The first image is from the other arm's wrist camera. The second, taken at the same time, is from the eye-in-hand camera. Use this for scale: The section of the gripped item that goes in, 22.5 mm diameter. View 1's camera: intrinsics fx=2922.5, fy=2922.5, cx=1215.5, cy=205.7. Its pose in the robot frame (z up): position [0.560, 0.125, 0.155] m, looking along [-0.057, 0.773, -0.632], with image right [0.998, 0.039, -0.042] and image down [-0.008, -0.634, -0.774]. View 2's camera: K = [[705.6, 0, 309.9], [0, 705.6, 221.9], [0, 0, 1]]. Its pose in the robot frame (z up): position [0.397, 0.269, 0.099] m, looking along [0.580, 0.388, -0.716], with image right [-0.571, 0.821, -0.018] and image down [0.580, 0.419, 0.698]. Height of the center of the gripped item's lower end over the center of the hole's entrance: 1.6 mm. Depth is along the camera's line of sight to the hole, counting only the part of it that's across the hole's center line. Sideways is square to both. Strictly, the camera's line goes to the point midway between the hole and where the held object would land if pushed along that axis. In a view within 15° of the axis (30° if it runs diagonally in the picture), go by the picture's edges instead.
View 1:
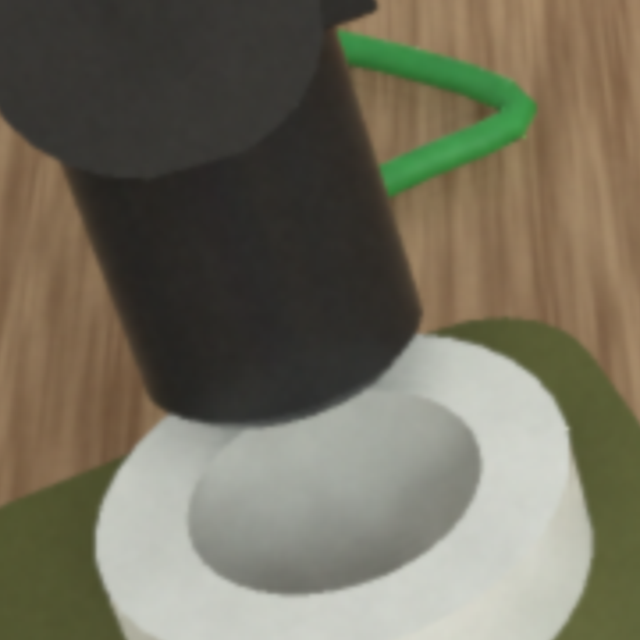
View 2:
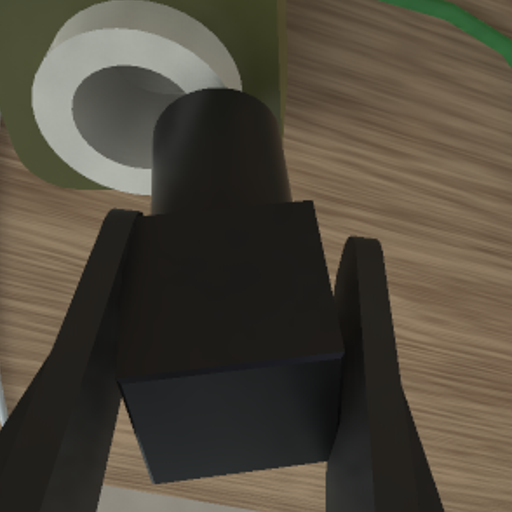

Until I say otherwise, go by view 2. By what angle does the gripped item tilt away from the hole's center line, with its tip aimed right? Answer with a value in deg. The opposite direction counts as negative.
-9

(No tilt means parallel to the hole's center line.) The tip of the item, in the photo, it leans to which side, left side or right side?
left

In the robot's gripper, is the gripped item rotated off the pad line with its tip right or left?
Left

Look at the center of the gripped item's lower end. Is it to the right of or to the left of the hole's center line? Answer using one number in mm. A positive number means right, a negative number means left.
14.3

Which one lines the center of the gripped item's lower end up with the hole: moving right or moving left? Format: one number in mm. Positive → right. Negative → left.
-14.3

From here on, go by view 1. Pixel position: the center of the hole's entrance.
[335, 488]

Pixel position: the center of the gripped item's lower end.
[290, 362]

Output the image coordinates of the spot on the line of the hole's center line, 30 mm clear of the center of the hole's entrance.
[238, 190]

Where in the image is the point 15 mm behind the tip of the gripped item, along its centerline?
[237, 205]

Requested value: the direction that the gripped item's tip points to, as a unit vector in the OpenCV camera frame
[0.12, 0.85, 0.51]

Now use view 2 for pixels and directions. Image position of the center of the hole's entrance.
[136, 120]

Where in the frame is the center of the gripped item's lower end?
[217, 134]

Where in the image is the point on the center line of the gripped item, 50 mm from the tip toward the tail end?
[235, 369]

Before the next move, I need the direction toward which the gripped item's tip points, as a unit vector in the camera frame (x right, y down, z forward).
[-0.14, -0.70, 0.70]

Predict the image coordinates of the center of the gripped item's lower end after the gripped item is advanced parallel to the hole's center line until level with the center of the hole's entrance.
[218, 128]

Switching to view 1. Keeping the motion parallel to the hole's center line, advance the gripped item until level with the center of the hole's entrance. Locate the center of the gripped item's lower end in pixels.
[295, 376]

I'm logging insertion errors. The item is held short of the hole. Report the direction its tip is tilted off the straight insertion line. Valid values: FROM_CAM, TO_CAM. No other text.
TO_CAM

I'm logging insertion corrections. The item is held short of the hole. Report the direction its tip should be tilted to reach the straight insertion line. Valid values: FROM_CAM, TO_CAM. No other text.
FROM_CAM
